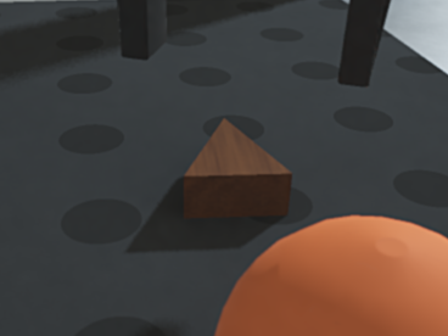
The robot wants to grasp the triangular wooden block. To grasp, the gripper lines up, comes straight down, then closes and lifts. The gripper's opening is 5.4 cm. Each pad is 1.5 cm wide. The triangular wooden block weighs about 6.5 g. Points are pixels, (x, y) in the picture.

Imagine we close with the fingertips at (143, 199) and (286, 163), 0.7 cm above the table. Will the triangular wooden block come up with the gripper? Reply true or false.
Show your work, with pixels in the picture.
Way in: clear.
The fingers overlap it by 0.9 cm from their tips.
Width at the pads: 3.0 cm
Once gripped, the pads press on it head-on.
Weight: about 6.5 g
Center of mass: (232, 174), 0.4 cm horizontally from the middle of where it's gripped
The pads can hold that.
Answer: true
